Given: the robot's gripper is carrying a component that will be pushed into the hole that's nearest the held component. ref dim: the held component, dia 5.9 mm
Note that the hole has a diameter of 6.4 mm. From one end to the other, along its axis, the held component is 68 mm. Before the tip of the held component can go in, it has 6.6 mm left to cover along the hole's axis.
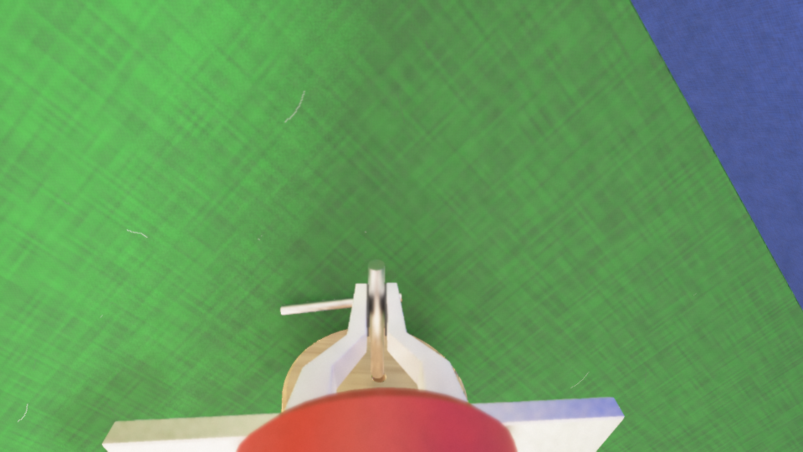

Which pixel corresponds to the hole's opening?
(378, 376)

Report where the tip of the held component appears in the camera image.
(377, 372)

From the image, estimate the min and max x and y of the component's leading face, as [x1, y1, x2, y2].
[371, 366, 383, 378]

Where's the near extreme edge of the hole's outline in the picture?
(378, 381)

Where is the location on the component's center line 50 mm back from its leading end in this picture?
(376, 299)

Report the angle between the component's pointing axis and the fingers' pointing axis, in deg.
90°

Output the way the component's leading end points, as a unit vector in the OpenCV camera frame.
[-0.04, 0.81, 0.58]

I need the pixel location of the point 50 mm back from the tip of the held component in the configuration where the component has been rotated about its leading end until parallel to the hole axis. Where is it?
(392, 280)

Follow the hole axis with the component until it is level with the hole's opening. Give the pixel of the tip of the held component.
(375, 383)

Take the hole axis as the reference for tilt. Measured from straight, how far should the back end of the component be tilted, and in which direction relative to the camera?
15°, away from the camera

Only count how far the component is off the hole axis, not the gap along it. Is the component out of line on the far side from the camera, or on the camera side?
On the camera side, 4.4 mm.

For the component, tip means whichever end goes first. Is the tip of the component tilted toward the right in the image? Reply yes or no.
yes
